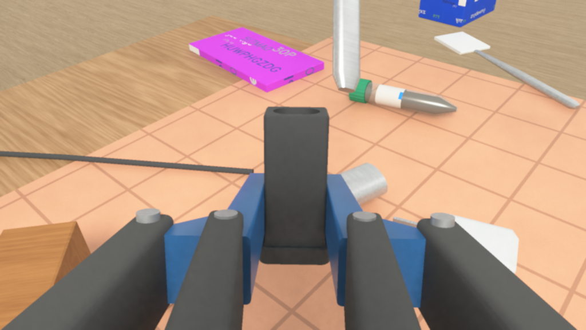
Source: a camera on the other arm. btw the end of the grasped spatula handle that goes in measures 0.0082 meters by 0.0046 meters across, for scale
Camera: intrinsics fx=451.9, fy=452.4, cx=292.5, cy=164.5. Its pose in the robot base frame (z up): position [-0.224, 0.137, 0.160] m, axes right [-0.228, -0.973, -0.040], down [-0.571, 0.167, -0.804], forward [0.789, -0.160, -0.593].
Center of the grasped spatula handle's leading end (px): [346, 90]
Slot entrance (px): [296, 111]
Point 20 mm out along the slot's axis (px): [297, 31]
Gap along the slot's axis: 4.8 mm
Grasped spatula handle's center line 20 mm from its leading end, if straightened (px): [350, 12]
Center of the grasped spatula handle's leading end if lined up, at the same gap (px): [296, 92]
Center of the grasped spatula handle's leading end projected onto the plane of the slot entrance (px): [345, 107]

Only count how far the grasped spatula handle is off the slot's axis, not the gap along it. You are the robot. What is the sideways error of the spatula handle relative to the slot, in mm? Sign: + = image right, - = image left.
+13.1 mm

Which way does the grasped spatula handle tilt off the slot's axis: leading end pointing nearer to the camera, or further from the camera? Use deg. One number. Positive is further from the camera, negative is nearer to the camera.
-31

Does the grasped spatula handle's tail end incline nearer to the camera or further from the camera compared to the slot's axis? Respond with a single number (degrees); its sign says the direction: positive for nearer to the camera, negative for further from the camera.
-31

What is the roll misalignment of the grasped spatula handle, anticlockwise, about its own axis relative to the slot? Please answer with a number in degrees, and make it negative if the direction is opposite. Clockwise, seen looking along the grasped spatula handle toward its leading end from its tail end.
28

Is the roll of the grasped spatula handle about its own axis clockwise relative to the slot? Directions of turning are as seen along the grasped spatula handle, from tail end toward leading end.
No

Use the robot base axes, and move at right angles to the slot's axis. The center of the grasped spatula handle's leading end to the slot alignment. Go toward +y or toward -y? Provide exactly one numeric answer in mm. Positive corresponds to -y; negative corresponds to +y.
-14.3

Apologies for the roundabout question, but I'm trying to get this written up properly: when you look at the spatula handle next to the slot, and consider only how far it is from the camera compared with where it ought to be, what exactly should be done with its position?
Move it closer to the camera

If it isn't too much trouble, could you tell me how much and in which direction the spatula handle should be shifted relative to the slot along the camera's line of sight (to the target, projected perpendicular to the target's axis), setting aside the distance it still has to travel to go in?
6.7 mm toward the camera

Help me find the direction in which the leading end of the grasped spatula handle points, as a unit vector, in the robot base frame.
[-0.73, 0.23, -0.65]

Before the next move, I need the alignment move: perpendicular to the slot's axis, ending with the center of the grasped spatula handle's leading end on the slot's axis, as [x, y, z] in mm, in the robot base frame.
[-2.2, 14.3, 2.5]
